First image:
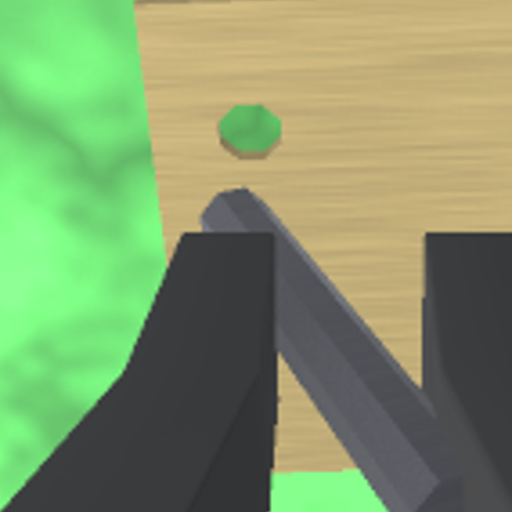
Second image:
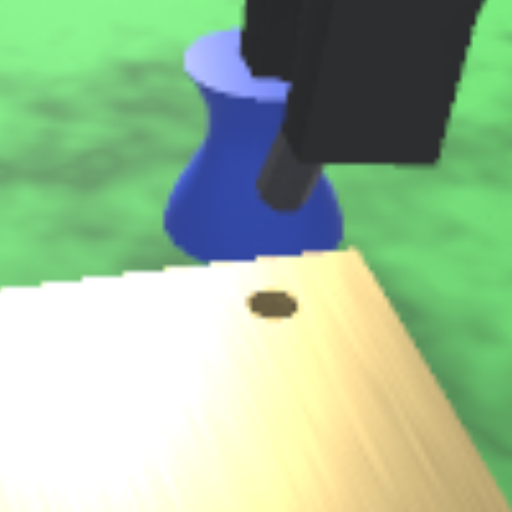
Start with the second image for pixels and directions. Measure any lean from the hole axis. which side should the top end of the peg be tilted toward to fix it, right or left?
left
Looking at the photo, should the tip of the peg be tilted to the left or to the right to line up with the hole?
To the right.
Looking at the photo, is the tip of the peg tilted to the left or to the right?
To the left.
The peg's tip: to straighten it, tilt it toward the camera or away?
Toward, by 19.7°.
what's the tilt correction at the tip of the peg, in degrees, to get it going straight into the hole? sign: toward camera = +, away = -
+19.7°
